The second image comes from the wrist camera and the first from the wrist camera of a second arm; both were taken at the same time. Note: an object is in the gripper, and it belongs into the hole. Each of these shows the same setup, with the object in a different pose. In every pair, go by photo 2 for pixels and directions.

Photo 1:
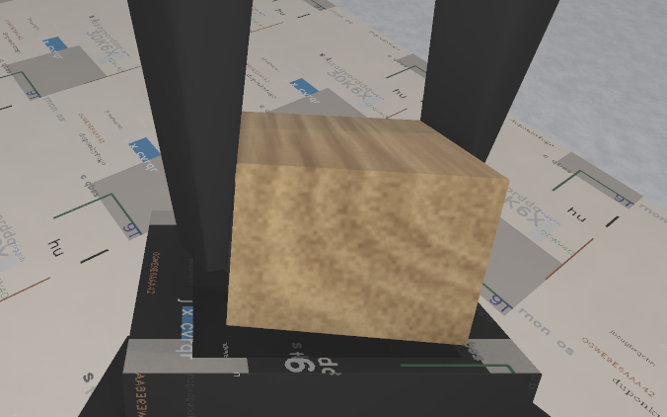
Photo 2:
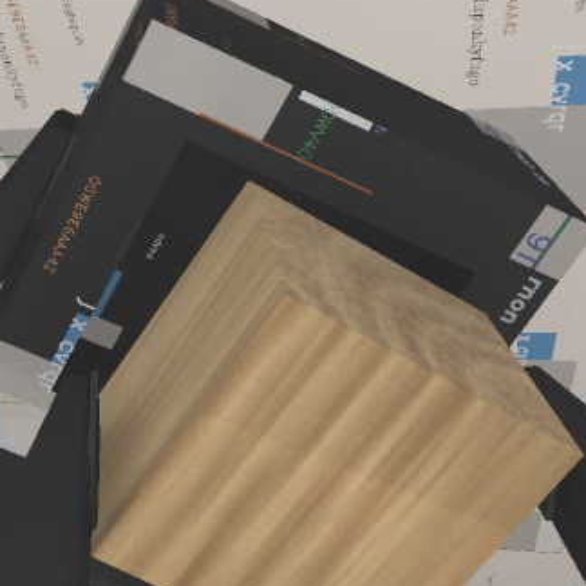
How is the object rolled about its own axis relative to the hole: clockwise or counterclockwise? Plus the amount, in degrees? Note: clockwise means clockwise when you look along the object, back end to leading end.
clockwise, 6°
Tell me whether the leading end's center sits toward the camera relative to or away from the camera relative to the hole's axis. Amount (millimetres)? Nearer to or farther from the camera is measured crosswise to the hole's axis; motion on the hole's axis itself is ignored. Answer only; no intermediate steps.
away, 4 mm
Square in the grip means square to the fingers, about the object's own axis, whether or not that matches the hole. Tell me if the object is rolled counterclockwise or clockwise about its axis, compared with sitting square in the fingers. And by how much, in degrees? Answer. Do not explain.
clockwise, 32°
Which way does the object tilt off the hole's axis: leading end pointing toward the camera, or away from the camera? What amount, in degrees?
away, 1°
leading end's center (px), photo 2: x=287, y=355
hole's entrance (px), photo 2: x=256, y=333

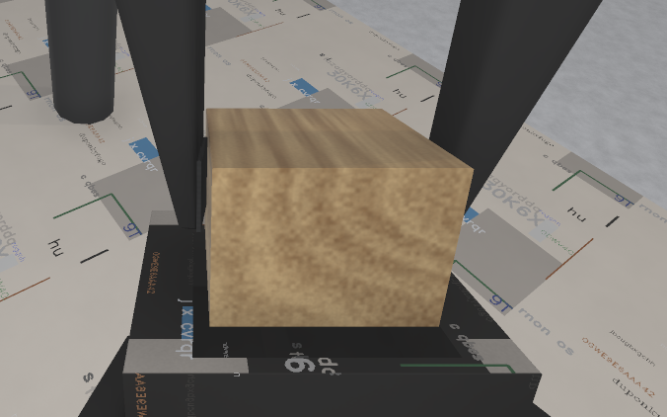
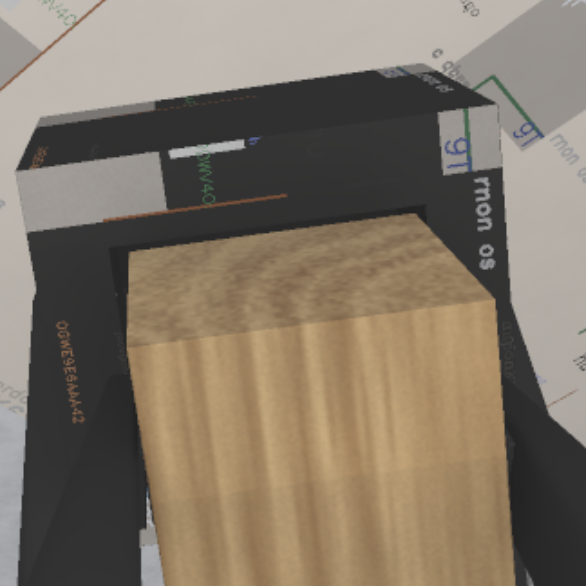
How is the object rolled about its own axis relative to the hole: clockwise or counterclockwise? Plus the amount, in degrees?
0°
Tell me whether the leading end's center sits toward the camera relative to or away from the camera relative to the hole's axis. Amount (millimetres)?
toward, 3 mm
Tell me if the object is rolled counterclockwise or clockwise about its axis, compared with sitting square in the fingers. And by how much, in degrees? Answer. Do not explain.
counterclockwise, 7°
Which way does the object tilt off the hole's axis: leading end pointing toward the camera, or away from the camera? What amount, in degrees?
0°
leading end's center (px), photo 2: x=286, y=363
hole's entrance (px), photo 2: x=283, y=370

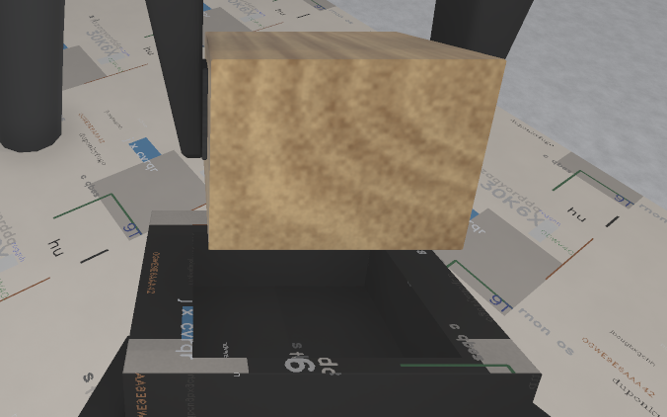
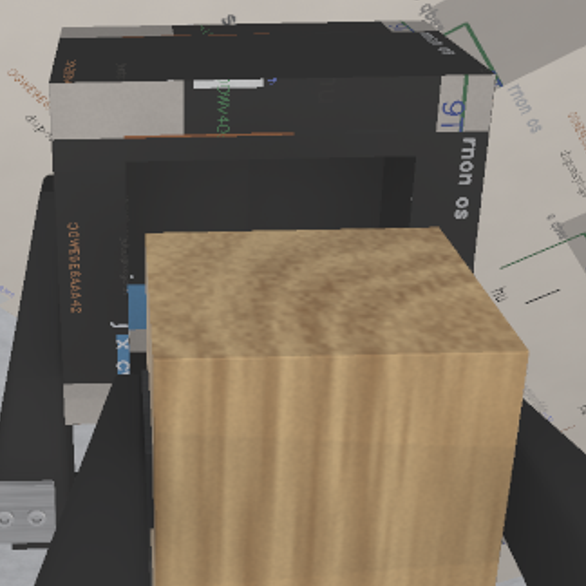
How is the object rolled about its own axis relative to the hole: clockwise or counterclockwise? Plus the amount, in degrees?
0°
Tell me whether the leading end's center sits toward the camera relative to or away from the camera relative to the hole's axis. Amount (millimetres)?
0 mm
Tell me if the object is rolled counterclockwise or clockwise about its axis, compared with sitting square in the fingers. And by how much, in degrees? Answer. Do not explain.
0°
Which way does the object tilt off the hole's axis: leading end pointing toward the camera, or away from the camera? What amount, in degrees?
0°
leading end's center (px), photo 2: x=286, y=355
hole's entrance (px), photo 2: x=266, y=287

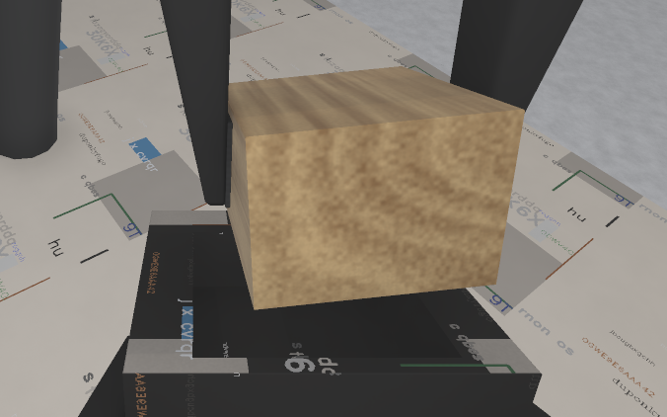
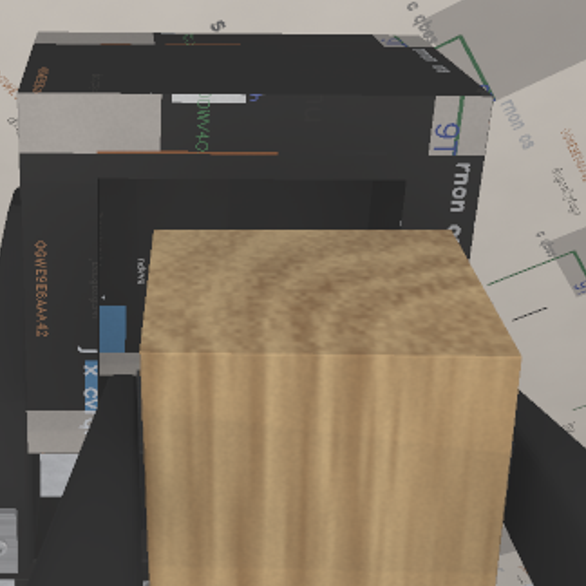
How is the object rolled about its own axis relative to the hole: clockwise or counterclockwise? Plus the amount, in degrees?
counterclockwise, 3°
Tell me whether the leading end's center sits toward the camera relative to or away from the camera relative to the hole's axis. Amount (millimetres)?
away, 3 mm
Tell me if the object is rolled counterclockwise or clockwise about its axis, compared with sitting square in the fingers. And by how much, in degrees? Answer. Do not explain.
counterclockwise, 1°
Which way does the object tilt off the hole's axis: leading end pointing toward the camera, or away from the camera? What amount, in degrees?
away, 1°
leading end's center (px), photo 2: x=297, y=355
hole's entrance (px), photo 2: x=244, y=314
